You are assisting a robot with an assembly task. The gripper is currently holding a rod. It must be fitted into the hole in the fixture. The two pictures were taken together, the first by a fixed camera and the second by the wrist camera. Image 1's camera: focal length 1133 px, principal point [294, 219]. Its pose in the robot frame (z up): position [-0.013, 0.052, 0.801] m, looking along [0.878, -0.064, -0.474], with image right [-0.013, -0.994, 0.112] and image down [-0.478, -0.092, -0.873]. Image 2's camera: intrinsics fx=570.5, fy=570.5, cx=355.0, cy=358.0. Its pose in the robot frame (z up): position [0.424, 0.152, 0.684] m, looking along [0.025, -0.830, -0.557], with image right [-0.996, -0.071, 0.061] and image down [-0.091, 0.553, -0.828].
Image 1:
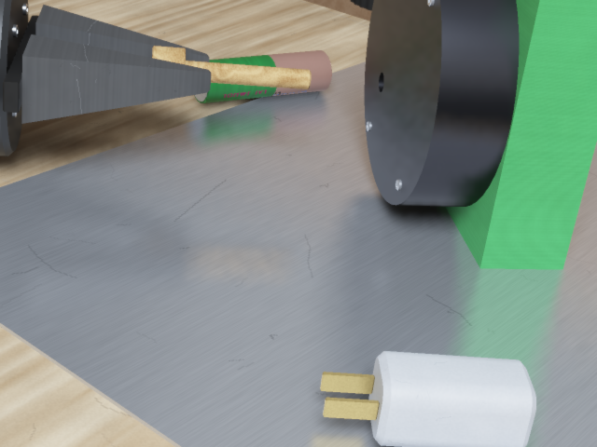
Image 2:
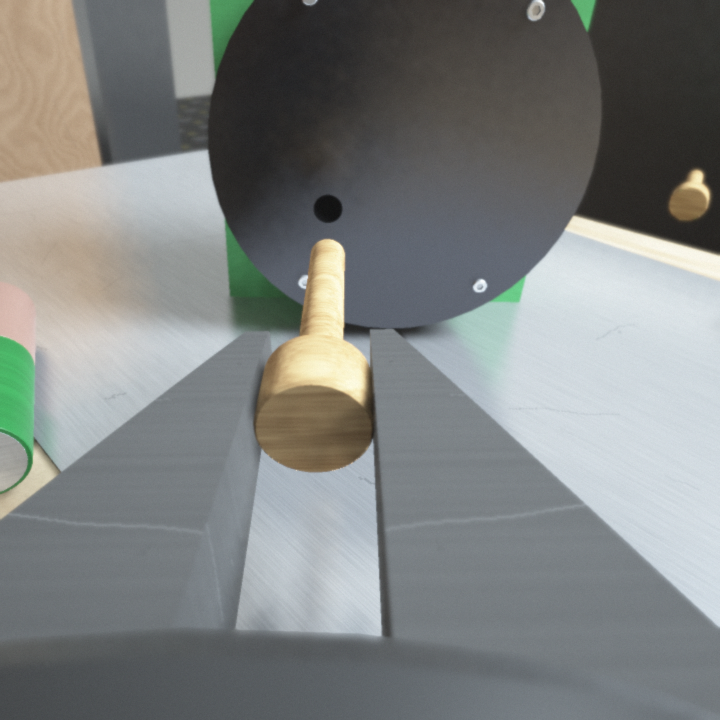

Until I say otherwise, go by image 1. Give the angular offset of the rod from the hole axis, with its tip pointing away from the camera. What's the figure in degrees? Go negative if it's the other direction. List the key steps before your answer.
If it were straight, the rod would be seen about 79° from end-on
It's seen about 82° from end-on
Its rear end leans 82 - 79 = 3° farther from the camera, so its tip points closer to the camera
So: -3
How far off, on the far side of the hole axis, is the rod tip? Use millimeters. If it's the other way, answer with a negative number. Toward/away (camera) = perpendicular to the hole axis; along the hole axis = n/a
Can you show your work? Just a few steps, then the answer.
Image 1: tip at [309, 79], hole at [381, 82]
Image 2: tip at [327, 254], hole at [327, 209]
Let g be the gap along the axis, d the offset away from image 1's camera, and s the offset downward in image 1
s ≈ 0.3 mm
In image 1 it looks 30.3 mm out along the axis: 0.97 g + 0.26 d = 30.3
In image 2 it looks -1.1 mm across the axis (right is positive): -0.97 d + 0.25 s = -1.1
Solving: g = 30.9 mm, d = 1.2 mm
So: 1.2
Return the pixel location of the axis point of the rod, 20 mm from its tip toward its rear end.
[262, 76]
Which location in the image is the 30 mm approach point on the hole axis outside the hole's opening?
[312, 79]
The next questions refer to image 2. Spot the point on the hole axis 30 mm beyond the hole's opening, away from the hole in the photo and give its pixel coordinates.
[331, 250]
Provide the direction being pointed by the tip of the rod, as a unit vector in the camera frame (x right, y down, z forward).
[-0.01, -0.56, 0.83]
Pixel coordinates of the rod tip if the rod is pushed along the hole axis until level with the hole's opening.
[324, 211]
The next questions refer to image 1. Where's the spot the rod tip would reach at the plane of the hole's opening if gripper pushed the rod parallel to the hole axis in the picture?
[380, 83]
